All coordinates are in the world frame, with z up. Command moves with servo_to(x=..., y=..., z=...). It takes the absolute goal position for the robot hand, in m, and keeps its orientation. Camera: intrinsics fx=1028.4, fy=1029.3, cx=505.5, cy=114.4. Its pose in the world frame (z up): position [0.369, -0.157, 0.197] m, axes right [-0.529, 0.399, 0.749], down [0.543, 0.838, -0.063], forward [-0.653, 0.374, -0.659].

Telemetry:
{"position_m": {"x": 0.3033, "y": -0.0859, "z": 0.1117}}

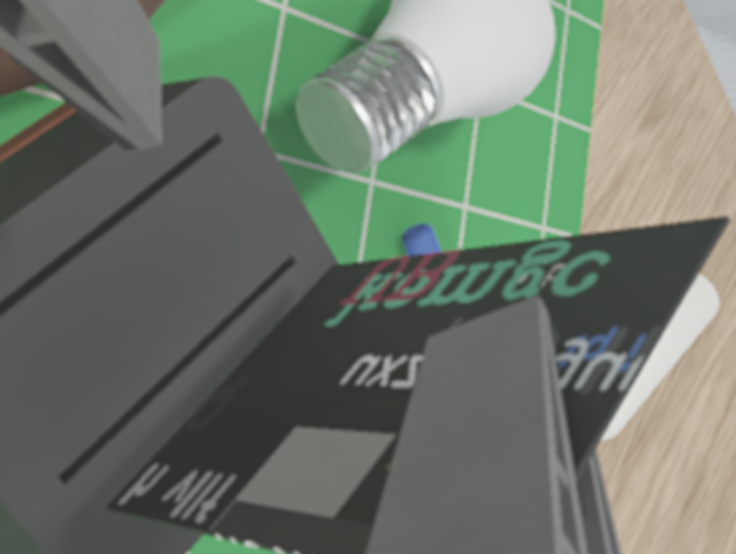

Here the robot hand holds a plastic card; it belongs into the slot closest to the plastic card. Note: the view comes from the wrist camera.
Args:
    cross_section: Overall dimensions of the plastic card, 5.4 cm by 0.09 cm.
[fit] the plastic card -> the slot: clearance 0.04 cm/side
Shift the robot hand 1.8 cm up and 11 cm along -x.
servo_to(x=0.1933, y=-0.0859, z=0.1297)
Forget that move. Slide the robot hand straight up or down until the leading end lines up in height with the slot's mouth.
servo_to(x=0.3033, y=-0.0859, z=0.0985)
